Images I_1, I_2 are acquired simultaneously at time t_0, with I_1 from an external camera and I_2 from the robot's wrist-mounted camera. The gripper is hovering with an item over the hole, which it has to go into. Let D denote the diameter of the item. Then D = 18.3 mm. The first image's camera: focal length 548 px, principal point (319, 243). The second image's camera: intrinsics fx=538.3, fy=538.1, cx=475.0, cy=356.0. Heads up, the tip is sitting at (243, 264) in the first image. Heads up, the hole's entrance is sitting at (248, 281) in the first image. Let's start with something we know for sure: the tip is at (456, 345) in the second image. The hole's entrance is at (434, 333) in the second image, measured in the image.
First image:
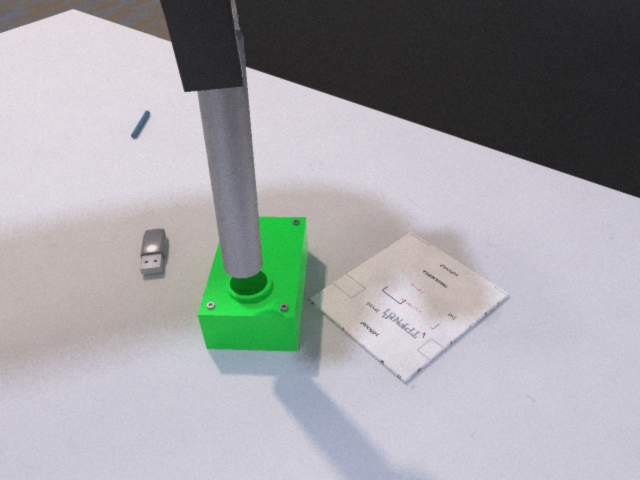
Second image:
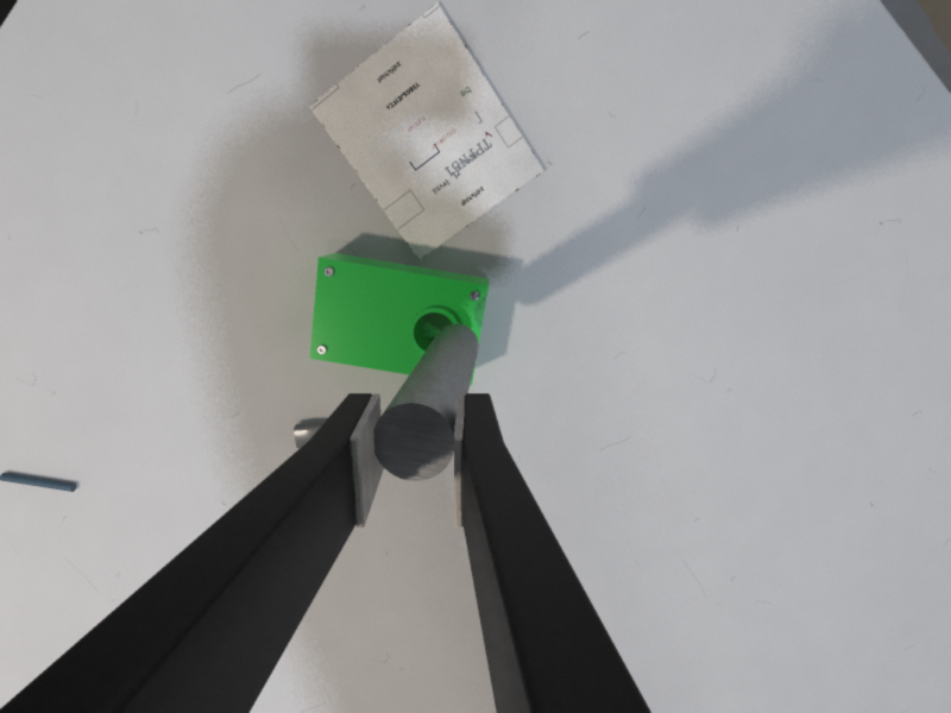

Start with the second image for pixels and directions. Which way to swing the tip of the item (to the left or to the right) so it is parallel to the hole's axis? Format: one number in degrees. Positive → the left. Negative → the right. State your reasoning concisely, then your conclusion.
Tip at (456, 345)
50 mm back along its center line: (442, 377)
If it were straight, that would be at (447, 382)
The difference has a component of 4.8 px to the left
At about 3.13 px/mm, that's 4.8 / 3.13 = 1.5 mm
Its back end leans asin(1.5 / 50) = 2° that way, so its tip points to the right
So: 2
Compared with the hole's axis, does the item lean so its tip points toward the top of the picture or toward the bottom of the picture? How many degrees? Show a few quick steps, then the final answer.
Tip at (456, 345)
50 mm back along its center line: (442, 377)
If it were straight, that would be at (447, 382)
The difference has a component of 5.0 px toward the top of the picture
At about 2.99 px/mm, that's 5.0 / 2.99 = 1.7 mm
Its back end leans asin(1.7 / 50) = 2° that way, so its tip points toward the bottom of the picture
So: 2° down
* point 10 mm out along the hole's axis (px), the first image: (246, 267)
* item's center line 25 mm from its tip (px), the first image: (238, 221)
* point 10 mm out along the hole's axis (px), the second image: (432, 338)
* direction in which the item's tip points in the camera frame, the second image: [0.06, -0.22, 0.97]
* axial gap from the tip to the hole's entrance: 22.8 mm
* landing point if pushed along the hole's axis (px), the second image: (459, 333)
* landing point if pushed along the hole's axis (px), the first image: (248, 298)
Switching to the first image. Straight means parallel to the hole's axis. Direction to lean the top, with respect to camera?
Toward the camera.
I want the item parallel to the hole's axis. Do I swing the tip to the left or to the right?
right
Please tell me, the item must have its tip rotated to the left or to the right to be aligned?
To the right.
